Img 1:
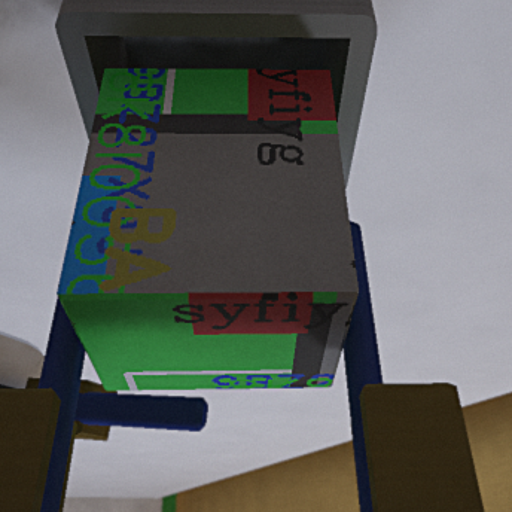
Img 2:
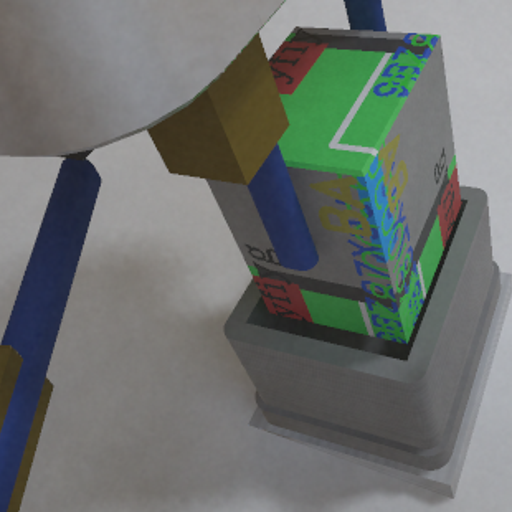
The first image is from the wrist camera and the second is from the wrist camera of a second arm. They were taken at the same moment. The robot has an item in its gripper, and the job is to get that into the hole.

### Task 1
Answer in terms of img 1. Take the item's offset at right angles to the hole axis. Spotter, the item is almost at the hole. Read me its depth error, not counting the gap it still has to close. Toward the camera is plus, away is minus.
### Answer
-2.9 mm

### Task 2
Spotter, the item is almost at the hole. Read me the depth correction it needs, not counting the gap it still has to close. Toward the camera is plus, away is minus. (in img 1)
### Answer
+2.9 mm

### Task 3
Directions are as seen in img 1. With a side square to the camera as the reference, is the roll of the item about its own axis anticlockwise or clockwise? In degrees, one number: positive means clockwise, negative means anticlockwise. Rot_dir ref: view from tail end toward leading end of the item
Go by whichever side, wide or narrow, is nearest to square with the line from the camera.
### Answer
-4

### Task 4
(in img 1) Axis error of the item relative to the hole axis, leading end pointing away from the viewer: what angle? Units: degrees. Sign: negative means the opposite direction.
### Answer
0

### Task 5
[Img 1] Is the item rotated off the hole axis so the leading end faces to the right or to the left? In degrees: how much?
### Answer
0°
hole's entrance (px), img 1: (222, 119)
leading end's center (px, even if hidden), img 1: (221, 132)
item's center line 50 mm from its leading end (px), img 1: (216, 310)
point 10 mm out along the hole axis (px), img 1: (221, 149)
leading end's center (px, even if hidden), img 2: (370, 257)
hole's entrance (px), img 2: (362, 258)
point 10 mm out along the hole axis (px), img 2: (355, 234)
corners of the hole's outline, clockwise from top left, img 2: (329, 179), (468, 200), (406, 361), (245, 322)
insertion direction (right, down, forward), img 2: [0.15, 0.72, 0.68]
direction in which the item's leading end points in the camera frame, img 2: [0.15, 0.72, 0.68]
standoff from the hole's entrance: 1.5 mm
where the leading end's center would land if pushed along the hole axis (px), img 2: (371, 260)
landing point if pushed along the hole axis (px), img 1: (221, 128)

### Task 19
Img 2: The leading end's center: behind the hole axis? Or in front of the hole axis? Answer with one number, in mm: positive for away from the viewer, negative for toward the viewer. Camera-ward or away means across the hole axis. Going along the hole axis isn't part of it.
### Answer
-1.9

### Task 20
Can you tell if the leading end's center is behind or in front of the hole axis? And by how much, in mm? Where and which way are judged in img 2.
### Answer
in front, 1.9 mm
